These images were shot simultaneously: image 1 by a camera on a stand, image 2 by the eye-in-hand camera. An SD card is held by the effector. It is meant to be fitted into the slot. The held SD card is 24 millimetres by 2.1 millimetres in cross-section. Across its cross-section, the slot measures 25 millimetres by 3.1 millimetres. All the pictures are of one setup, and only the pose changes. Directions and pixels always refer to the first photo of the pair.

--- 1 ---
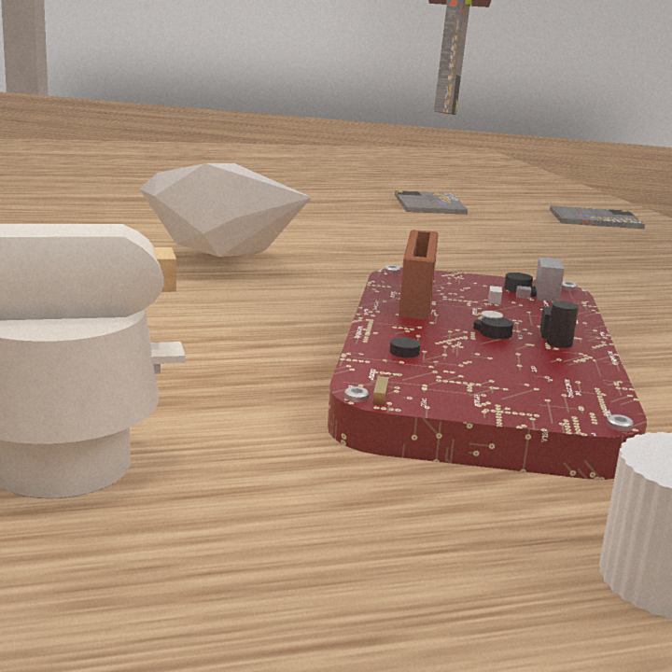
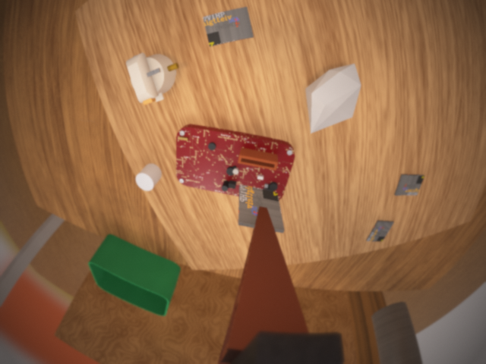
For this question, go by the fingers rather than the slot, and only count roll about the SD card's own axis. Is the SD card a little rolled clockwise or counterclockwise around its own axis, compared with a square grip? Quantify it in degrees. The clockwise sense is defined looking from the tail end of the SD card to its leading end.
clockwise, 7 degrees

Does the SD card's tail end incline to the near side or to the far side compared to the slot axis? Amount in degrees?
far side, 6 degrees

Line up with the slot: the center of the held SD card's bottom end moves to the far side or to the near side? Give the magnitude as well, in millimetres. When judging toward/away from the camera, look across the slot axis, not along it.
near side, 2.4 mm

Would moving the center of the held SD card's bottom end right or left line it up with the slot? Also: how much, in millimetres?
left, 2.5 mm

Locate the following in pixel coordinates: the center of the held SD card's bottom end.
(445, 113)

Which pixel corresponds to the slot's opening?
(422, 243)

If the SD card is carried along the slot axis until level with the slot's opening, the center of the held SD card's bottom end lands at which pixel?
(432, 242)

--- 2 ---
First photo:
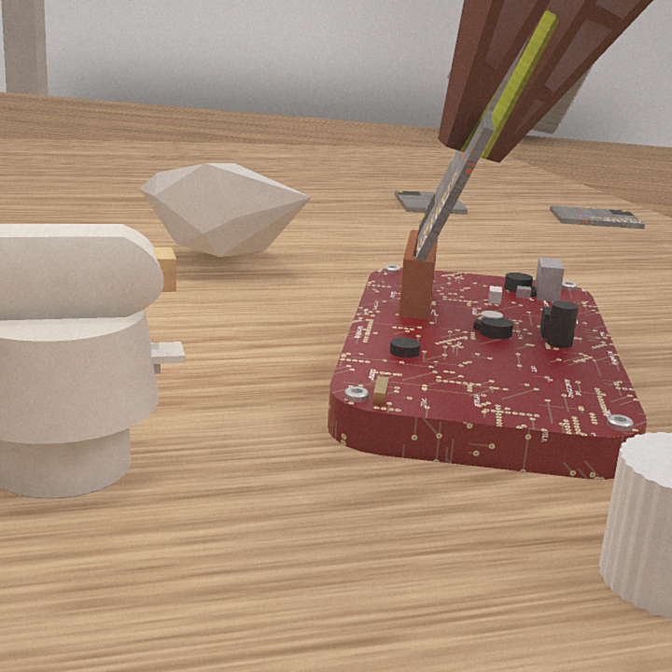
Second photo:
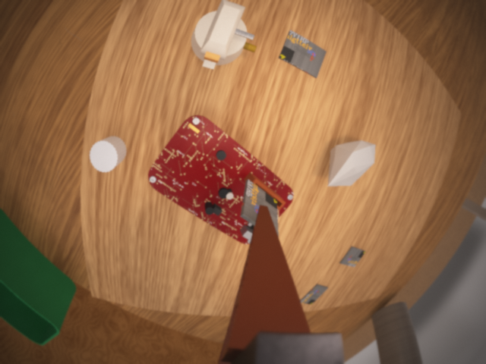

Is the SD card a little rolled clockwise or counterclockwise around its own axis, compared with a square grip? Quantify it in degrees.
clockwise, 30 degrees

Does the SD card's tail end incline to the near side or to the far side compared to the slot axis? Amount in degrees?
near side, 6 degrees

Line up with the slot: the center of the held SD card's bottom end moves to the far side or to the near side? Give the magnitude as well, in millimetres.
far side, 6.7 mm

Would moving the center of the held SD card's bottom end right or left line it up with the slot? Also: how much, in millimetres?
right, 0.1 mm

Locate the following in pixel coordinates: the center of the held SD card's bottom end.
(421, 242)

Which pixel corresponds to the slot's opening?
(422, 243)

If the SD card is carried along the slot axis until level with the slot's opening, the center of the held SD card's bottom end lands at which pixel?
(420, 250)

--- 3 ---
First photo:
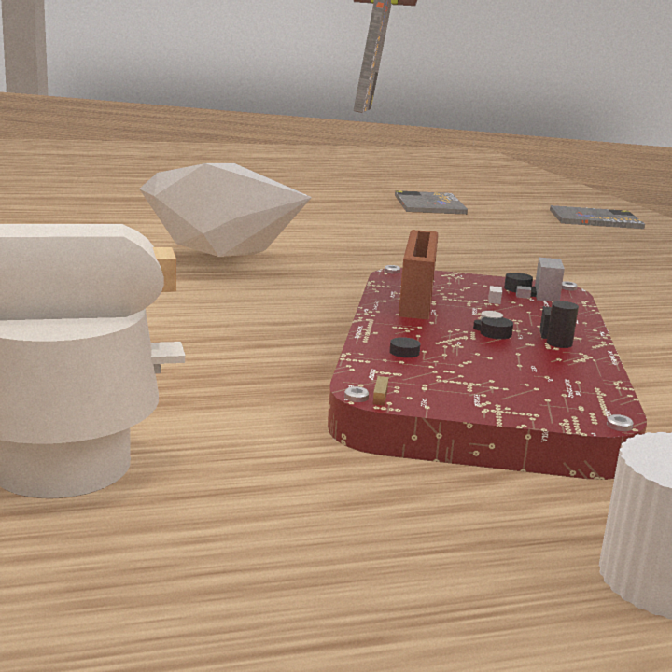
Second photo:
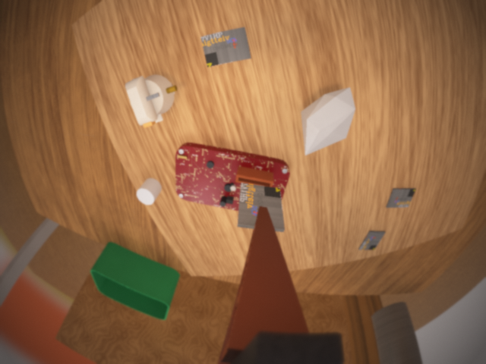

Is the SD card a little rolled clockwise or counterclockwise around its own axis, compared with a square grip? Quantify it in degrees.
0 degrees

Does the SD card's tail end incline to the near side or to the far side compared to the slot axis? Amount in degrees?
far side, 3 degrees

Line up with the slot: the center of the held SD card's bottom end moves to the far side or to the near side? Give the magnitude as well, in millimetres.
near side, 3.1 mm

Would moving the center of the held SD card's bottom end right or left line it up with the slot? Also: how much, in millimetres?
right, 16.3 mm

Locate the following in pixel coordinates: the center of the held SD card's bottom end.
(362, 110)

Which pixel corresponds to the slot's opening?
(422, 243)

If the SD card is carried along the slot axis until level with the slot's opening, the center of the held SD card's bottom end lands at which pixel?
(353, 235)

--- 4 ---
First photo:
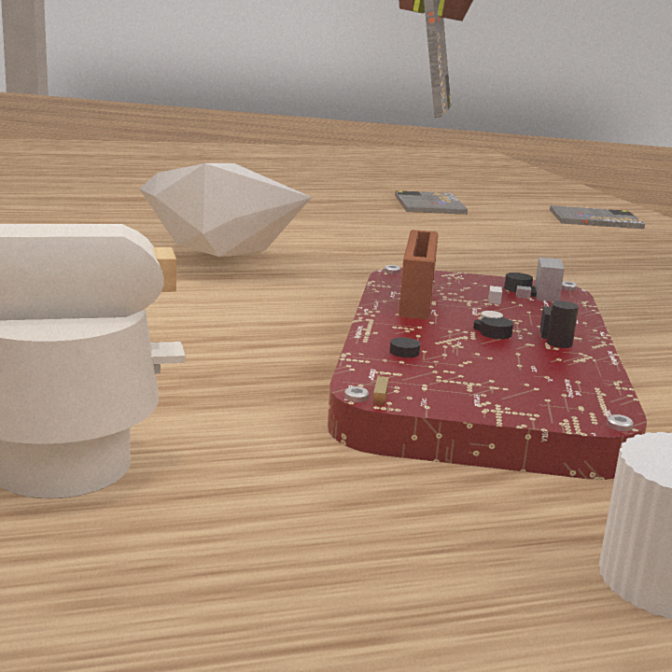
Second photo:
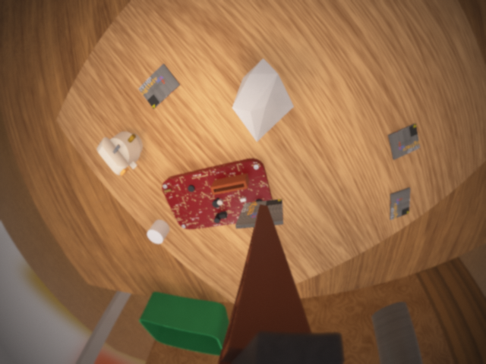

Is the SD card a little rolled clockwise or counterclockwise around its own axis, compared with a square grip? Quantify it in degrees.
counterclockwise, 22 degrees

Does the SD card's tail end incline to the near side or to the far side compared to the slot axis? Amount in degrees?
far side, 1 degree

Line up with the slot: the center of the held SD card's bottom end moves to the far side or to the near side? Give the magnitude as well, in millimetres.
near side, 28.3 mm

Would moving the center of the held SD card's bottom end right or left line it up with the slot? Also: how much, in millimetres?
left, 2.1 mm

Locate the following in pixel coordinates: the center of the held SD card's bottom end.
(443, 112)

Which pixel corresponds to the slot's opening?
(422, 243)

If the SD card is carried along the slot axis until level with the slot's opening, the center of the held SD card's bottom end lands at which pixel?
(432, 219)
